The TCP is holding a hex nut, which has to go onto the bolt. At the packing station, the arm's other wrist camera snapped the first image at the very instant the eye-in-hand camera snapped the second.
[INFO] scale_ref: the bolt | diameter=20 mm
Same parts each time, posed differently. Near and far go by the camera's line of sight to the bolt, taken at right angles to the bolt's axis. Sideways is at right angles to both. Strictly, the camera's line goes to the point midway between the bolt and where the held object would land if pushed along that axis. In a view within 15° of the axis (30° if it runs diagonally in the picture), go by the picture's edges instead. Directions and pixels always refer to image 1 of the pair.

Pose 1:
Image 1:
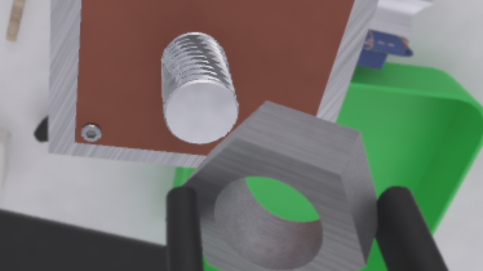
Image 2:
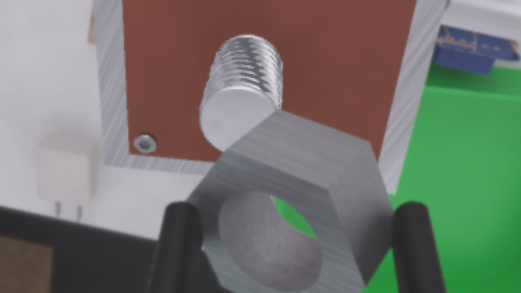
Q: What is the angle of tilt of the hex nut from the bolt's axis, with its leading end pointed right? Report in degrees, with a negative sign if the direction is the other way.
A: 26

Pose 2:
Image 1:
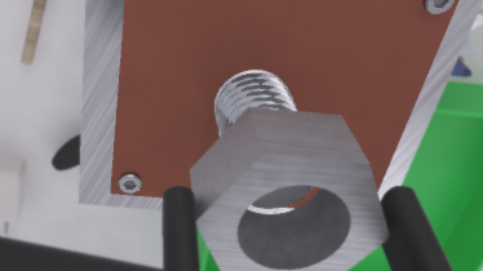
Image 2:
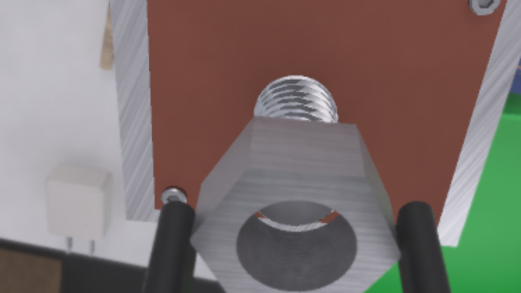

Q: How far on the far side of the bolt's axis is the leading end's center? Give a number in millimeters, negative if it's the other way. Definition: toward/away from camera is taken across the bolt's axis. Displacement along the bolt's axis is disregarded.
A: 0

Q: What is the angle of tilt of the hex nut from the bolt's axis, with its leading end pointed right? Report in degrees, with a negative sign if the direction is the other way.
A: 0

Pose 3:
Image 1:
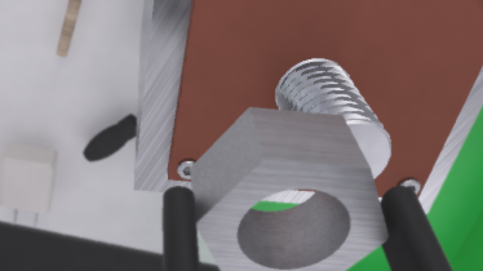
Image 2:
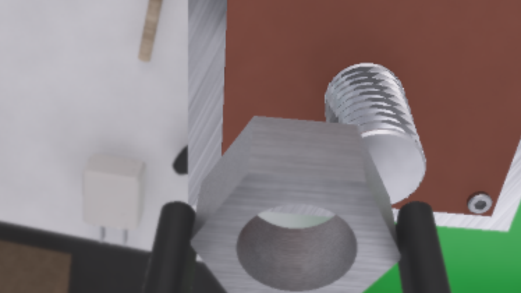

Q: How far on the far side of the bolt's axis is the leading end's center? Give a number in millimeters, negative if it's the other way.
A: -8

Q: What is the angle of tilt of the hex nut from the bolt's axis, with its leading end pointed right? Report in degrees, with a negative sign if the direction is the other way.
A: 1

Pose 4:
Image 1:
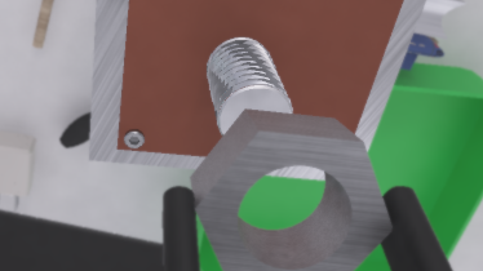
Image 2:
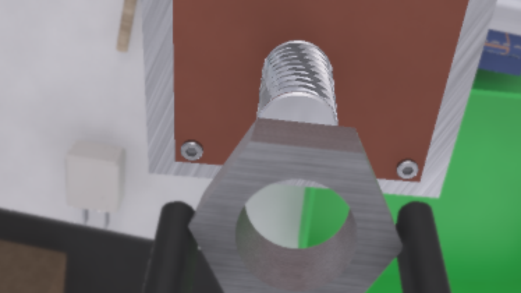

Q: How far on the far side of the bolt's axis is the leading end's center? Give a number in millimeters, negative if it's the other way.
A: 0

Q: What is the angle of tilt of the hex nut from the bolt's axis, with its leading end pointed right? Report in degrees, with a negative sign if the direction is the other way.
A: -5

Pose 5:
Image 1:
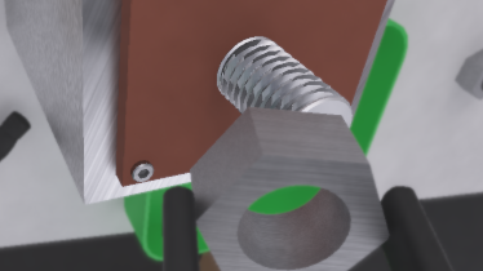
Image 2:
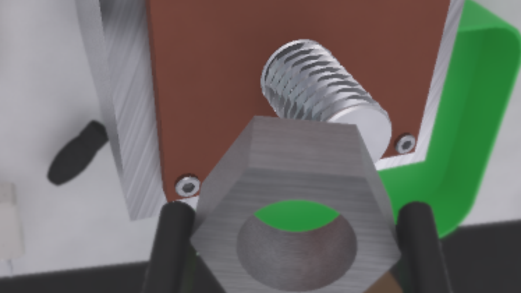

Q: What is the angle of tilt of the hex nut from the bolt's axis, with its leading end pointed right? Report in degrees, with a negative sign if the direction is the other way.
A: 13

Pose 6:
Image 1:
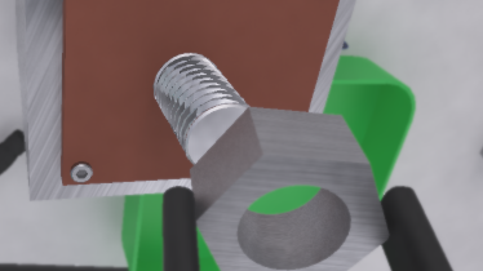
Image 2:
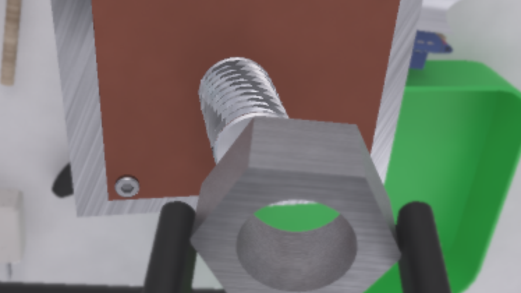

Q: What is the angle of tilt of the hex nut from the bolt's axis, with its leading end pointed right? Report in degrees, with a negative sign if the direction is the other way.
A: 12
